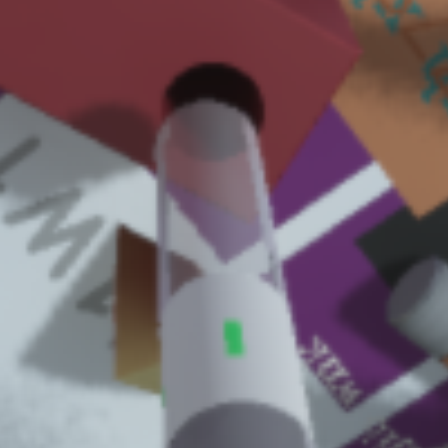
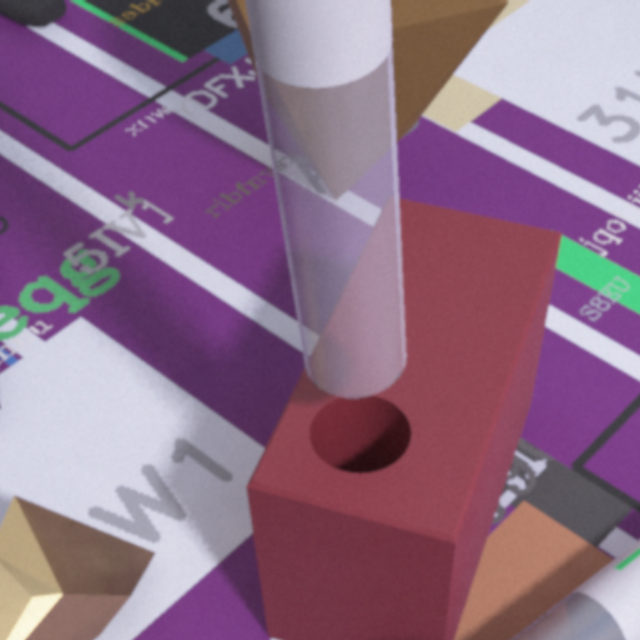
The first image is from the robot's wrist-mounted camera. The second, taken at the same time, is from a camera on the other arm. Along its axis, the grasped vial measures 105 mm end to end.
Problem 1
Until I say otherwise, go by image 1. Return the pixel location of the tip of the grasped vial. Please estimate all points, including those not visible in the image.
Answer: (206, 146)
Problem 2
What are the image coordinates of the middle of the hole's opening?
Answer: (212, 112)
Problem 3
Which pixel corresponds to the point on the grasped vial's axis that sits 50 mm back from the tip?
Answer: (224, 318)
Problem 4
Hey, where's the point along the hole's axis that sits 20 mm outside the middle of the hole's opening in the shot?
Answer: (215, 155)
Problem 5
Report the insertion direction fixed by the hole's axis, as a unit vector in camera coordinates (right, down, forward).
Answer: [-0.05, -0.38, 0.92]
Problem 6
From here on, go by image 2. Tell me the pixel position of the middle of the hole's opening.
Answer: (360, 432)
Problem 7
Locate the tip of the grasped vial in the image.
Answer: (355, 362)
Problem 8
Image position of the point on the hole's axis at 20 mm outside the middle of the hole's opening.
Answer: (359, 344)
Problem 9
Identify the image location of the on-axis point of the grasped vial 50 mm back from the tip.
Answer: (324, 64)
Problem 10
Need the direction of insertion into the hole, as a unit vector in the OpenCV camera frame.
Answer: [0.01, 0.57, 0.82]
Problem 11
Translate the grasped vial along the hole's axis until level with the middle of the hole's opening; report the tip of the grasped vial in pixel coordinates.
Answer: (356, 427)
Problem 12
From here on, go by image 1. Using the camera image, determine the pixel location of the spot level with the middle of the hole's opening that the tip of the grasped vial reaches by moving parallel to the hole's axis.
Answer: (205, 114)
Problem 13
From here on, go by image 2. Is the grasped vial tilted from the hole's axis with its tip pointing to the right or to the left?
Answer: Right
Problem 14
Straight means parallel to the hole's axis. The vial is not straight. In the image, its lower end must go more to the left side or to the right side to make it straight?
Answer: left
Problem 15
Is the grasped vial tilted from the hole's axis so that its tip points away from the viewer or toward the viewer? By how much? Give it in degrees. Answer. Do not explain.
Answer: Away, 2.3°
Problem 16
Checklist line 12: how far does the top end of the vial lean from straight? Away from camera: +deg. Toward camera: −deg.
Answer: -2.3°
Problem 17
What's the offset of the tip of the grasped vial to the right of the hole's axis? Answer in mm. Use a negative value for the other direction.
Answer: -1
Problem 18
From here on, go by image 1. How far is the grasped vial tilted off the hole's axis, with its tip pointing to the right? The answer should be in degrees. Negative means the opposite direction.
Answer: -1.4
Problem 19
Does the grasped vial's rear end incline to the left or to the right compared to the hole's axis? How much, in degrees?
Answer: Right, 1.4°
